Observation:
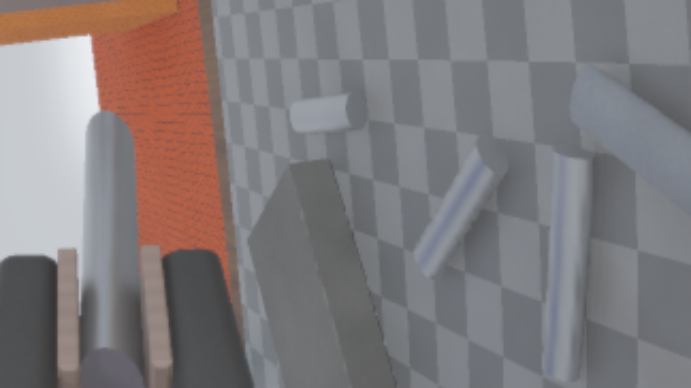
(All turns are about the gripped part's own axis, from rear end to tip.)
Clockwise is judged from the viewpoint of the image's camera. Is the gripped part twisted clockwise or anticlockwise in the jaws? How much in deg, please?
12° anticlockwise
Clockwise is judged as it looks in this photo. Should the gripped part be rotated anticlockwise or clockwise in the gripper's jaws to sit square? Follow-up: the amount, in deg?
12° clockwise
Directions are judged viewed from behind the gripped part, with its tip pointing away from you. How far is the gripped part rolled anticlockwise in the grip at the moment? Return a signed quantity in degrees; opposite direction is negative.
+12
